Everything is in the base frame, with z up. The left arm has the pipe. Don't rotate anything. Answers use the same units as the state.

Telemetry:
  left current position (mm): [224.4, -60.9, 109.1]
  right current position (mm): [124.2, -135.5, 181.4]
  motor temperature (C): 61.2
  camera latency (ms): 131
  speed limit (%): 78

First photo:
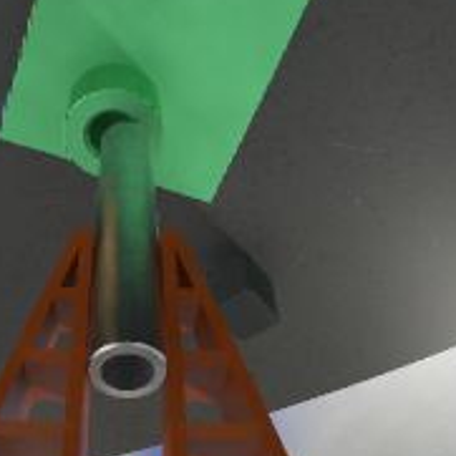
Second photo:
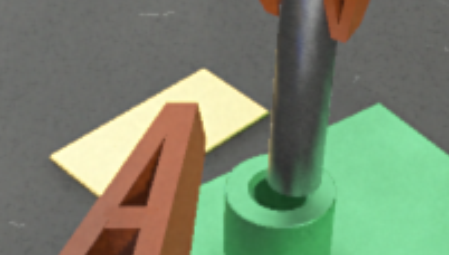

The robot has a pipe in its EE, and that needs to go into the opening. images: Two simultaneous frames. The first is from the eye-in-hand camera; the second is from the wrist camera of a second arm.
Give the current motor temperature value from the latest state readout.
61.2 C
